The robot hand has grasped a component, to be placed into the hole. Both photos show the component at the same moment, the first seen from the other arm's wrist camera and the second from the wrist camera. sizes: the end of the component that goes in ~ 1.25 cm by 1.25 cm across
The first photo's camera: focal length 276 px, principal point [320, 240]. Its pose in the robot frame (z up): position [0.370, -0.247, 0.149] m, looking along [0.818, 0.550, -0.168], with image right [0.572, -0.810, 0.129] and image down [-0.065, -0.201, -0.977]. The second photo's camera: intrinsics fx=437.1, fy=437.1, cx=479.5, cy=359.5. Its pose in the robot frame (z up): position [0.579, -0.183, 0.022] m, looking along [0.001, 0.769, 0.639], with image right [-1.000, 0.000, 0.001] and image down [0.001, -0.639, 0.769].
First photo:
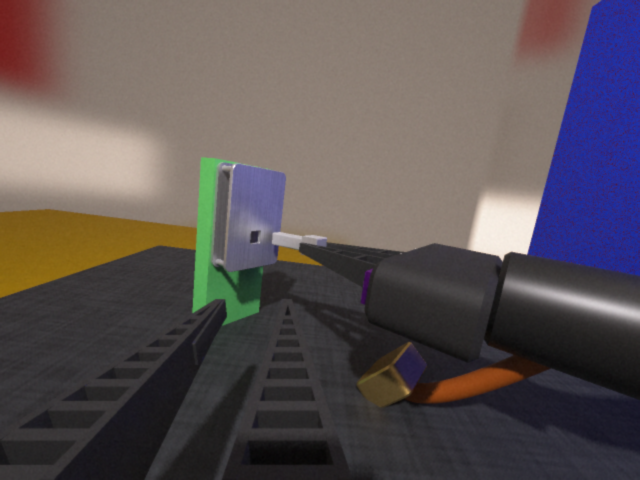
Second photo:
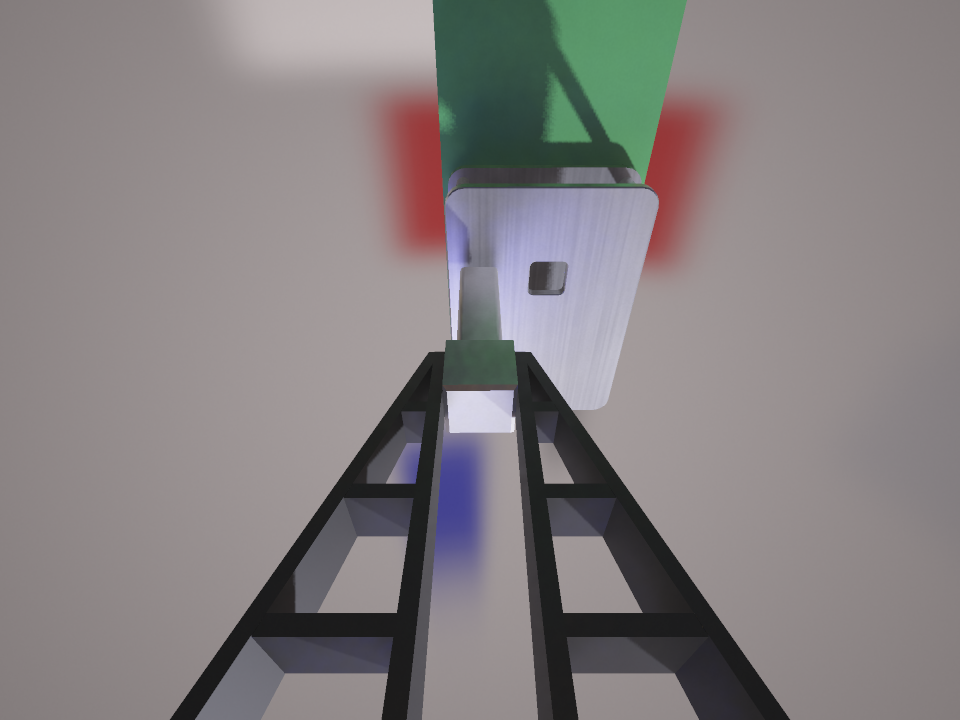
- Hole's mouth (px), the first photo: [255, 237]
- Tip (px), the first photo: [276, 238]
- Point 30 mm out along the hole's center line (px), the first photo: [277, 243]
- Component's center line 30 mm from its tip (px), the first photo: [298, 242]
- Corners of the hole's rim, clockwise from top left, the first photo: [251, 231], [261, 230], [260, 243], [250, 244]
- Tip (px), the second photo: [479, 282]
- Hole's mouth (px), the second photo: [547, 278]
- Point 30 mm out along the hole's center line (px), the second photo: [559, 328]
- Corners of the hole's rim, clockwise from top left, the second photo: [530, 262], [568, 262], [563, 294], [527, 294]
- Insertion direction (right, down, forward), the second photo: [0.00, -0.64, 0.77]
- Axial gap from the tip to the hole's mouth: 5.1 mm
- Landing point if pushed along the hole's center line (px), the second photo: [479, 275]
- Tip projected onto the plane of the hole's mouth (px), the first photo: [272, 237]
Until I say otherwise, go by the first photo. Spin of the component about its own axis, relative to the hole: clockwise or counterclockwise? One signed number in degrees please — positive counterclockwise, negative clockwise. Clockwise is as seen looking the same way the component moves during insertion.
-0.1
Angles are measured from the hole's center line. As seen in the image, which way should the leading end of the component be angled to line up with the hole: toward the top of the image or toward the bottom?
top
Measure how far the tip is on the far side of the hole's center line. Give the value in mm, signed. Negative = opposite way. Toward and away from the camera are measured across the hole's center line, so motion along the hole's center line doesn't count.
+23.5
